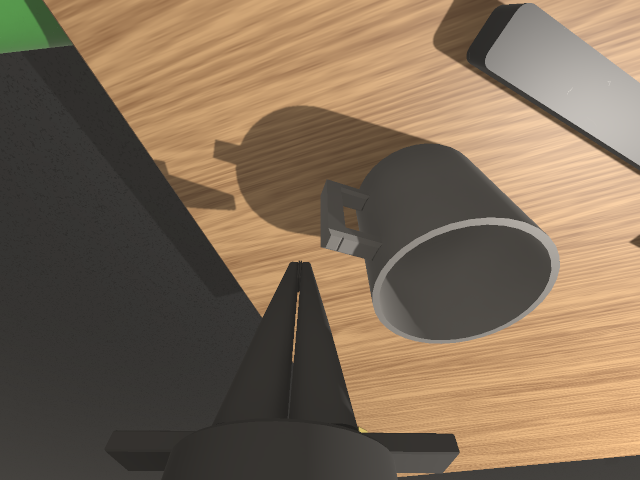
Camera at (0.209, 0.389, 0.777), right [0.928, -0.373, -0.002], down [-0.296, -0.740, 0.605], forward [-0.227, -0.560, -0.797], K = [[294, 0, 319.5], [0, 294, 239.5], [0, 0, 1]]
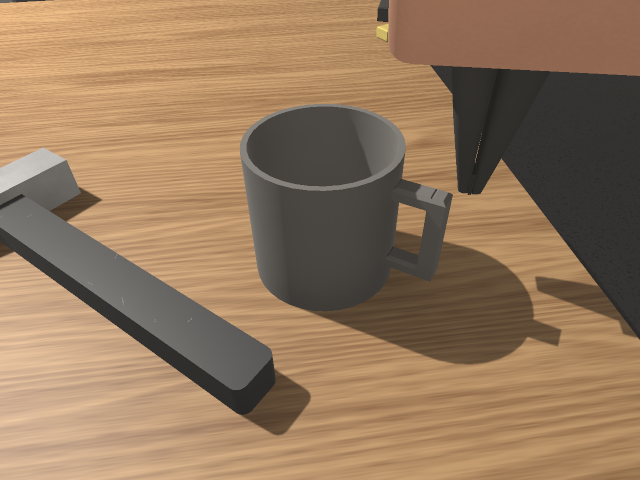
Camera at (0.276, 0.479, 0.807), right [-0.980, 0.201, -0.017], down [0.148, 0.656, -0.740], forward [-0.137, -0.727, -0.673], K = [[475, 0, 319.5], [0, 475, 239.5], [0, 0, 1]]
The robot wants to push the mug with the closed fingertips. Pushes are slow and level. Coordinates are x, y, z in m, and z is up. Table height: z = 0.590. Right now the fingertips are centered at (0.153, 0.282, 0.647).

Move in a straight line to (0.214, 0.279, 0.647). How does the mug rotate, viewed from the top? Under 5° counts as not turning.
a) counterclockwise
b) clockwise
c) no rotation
b

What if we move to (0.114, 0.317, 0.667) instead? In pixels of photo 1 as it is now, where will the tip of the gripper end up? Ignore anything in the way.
(199, 269)

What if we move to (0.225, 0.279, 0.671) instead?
(435, 266)

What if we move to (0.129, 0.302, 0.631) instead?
(253, 240)

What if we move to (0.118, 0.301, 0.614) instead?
(244, 230)

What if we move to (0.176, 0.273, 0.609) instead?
(338, 231)

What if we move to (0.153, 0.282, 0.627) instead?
(302, 247)

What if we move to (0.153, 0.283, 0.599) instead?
(304, 222)

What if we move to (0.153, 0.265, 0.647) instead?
(311, 287)
